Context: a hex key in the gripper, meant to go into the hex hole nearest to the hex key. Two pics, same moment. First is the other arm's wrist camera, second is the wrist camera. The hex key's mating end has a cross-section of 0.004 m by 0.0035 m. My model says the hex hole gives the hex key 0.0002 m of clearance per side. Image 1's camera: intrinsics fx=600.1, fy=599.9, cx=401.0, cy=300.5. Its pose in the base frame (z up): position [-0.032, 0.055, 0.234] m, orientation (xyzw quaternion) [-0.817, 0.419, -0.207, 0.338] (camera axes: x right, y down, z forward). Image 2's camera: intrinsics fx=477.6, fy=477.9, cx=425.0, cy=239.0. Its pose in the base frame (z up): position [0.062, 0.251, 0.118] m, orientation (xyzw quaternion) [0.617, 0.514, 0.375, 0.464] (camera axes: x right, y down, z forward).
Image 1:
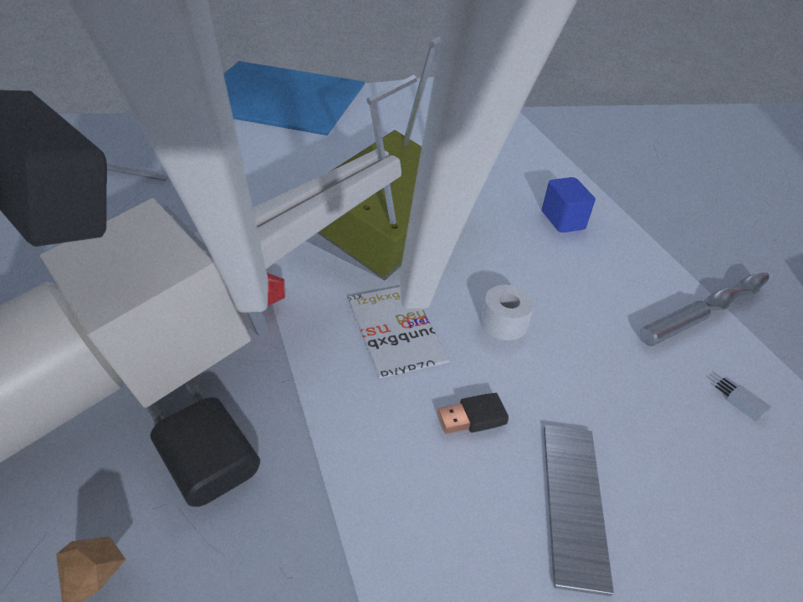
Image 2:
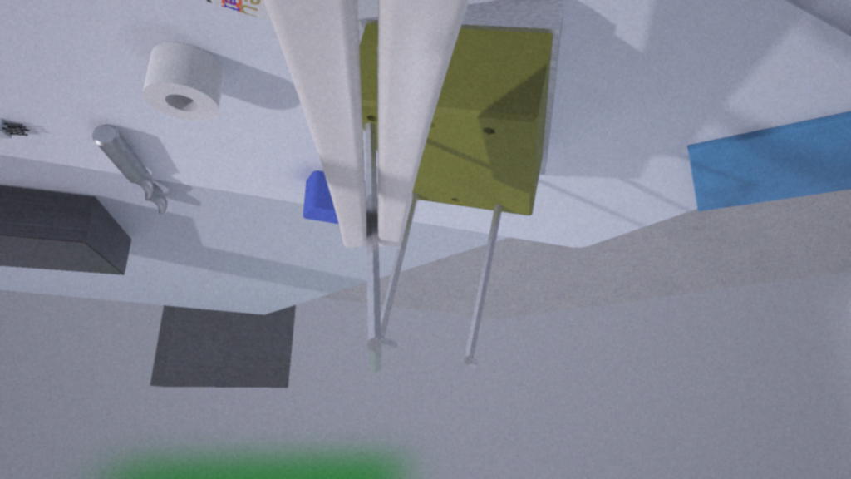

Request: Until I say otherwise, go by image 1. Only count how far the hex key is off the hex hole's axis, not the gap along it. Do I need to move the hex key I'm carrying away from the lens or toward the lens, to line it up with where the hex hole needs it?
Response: I need to move it away from the lens.

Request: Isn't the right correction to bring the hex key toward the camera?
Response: No

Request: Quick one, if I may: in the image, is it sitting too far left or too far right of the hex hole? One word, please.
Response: left

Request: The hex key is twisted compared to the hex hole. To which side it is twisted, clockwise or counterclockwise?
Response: Clockwise

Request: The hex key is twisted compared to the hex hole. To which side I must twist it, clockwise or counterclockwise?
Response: Counterclockwise
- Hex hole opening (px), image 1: [394, 226]
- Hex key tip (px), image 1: [393, 222]
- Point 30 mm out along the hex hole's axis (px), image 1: [406, 185]
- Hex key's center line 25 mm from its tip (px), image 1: [386, 185]
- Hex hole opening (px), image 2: [372, 118]
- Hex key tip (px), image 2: [370, 125]
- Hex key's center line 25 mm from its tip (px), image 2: [371, 188]
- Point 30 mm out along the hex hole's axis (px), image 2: [349, 200]
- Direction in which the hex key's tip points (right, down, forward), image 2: [-0.07, -0.89, 0.44]
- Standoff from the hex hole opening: 3.4 mm
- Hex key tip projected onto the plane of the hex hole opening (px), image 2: [372, 116]
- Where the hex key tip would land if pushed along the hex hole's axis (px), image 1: [391, 226]
